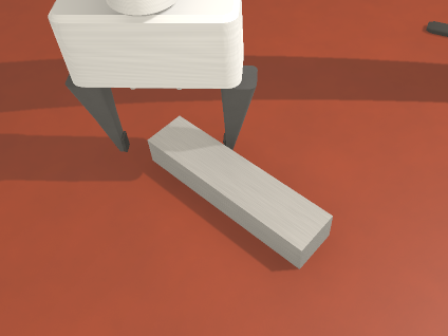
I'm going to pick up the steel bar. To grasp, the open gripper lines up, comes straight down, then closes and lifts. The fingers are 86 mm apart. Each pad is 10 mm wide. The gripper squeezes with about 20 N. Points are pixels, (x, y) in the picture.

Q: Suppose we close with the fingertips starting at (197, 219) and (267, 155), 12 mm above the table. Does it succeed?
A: Yes
